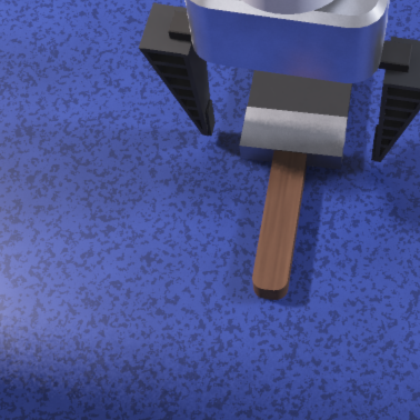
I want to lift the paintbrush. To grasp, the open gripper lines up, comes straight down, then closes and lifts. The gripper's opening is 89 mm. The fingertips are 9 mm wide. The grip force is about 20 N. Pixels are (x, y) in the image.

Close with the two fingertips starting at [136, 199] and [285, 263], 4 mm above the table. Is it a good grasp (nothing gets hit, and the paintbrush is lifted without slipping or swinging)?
No
